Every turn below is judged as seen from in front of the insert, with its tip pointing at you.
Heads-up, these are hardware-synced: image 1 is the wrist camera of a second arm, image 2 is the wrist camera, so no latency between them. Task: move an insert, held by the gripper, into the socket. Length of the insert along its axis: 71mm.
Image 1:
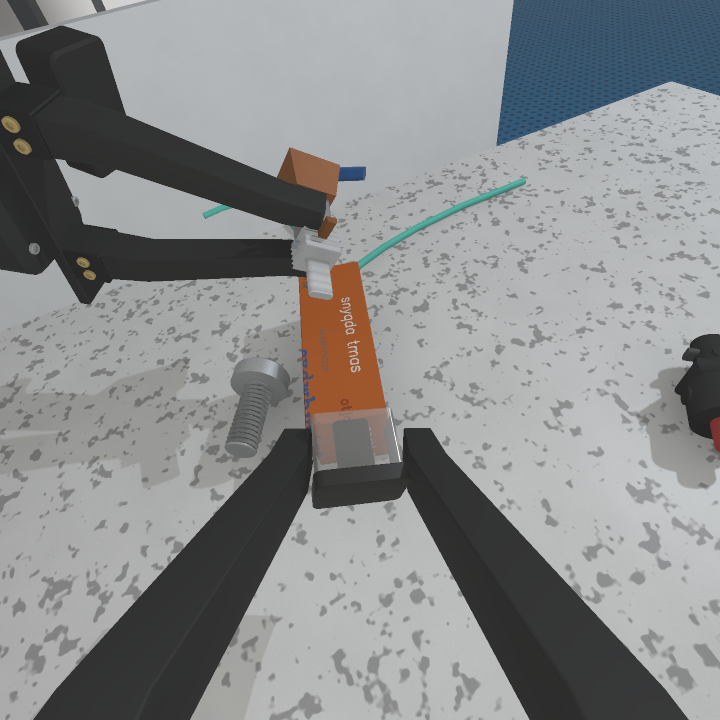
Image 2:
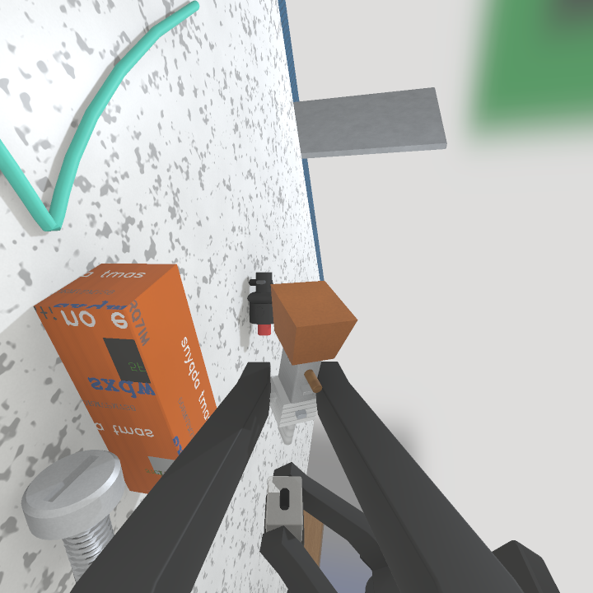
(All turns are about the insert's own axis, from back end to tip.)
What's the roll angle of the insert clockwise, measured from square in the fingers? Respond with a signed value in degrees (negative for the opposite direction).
+21
